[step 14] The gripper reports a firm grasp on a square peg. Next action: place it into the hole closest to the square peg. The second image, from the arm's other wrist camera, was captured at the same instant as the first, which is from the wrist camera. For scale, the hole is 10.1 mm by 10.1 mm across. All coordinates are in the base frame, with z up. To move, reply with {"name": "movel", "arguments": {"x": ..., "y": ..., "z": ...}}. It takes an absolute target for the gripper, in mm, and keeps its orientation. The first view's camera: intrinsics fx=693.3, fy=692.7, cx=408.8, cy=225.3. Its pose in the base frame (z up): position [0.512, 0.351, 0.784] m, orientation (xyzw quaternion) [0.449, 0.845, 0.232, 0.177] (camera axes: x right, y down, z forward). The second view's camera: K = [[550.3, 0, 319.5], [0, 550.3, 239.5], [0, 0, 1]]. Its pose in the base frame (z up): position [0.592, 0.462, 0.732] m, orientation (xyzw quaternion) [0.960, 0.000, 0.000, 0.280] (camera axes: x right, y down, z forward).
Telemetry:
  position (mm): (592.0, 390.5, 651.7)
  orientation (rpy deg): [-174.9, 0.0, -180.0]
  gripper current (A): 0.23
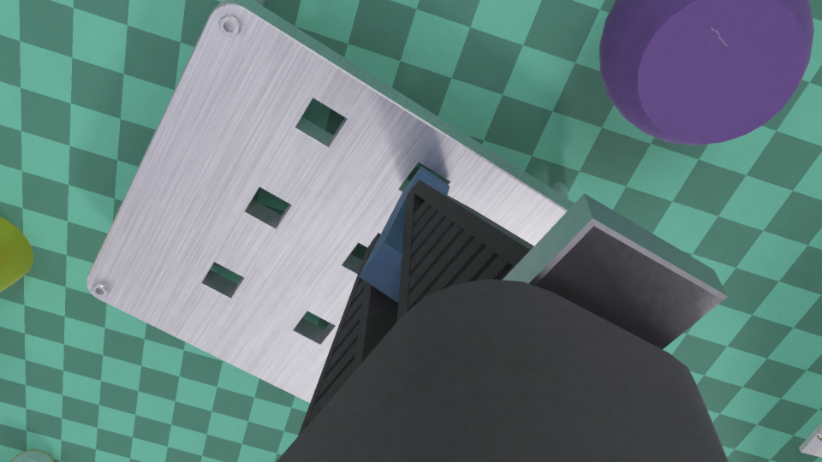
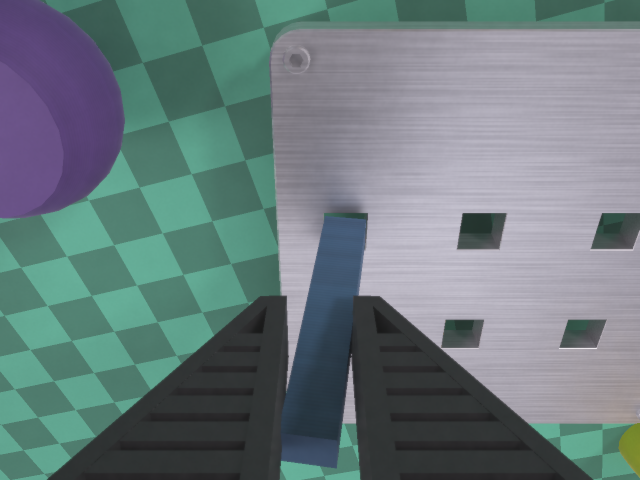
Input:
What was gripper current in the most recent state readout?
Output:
0.23 A
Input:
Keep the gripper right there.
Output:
{"name": "movel", "arguments": {"x": 592.0, "y": 390.5, "z": 651.7}}
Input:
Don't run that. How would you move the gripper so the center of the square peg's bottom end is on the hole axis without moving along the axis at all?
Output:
{"name": "movel", "arguments": {"x": 592.0, "y": 389.8, "z": 651.7}}
